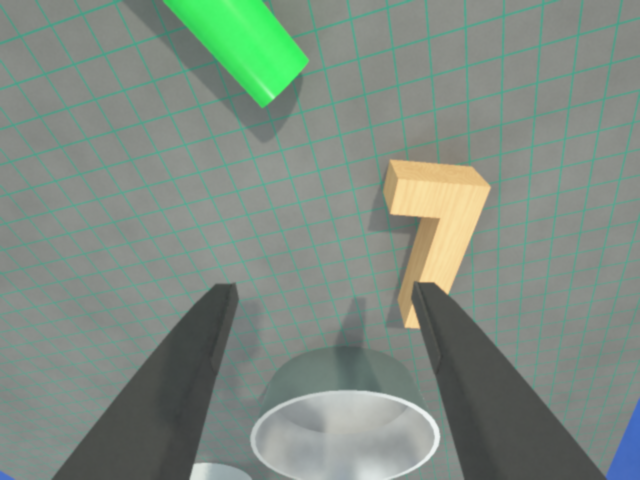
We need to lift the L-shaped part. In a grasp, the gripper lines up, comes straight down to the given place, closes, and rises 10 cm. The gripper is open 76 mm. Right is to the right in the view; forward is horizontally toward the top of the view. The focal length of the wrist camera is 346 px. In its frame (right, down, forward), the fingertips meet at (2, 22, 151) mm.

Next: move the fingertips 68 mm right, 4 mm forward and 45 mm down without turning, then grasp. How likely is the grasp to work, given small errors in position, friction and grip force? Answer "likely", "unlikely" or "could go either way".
likely

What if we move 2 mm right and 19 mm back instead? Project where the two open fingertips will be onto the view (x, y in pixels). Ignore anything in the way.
(246, 321) and (409, 320)

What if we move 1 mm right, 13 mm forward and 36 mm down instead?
(250, 222) and (401, 220)

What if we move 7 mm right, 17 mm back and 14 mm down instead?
(262, 296) and (415, 295)

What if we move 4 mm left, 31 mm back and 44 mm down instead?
(253, 278) and (382, 277)

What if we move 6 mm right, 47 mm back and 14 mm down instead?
(264, 336) and (404, 336)

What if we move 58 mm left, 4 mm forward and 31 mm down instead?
(134, 242) and (284, 240)

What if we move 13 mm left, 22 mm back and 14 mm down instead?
(222, 303) and (373, 302)
